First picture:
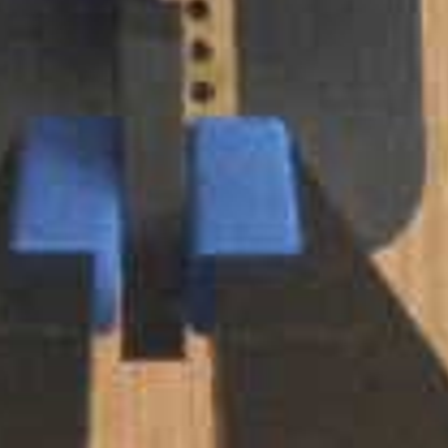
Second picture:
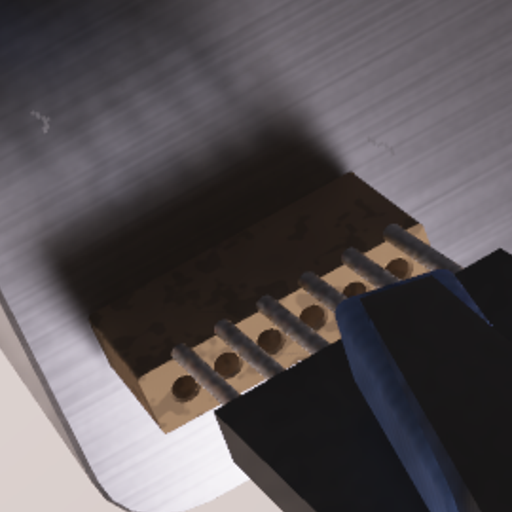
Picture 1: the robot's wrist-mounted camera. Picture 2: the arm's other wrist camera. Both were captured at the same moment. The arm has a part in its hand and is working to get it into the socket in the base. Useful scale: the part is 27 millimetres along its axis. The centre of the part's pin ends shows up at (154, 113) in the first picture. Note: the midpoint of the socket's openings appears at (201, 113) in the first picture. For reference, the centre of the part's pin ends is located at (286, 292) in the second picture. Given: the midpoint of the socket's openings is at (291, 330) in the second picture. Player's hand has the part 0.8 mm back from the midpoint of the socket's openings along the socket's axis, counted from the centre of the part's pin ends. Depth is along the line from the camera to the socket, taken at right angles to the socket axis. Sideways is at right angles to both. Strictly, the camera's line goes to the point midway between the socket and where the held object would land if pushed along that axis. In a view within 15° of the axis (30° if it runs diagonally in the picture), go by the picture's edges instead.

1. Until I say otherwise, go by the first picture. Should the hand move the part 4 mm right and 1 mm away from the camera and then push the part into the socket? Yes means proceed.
No. Swing the part's rear end 4° away from the camera, pivoting on its leading end. Turn it 2° counterclockwise, as seen from its rear end. Then make that move, and push it straight in.
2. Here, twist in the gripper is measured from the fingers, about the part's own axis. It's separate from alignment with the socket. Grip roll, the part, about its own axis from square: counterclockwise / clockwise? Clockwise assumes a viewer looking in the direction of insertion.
counterclockwise
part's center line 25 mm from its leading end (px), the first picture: (152, 193)
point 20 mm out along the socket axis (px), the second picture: (460, 493)
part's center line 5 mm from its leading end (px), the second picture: (327, 324)
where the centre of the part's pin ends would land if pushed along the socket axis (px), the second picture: (281, 287)
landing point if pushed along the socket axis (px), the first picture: (154, 110)
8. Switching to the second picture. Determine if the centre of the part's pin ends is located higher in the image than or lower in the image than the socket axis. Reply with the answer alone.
higher
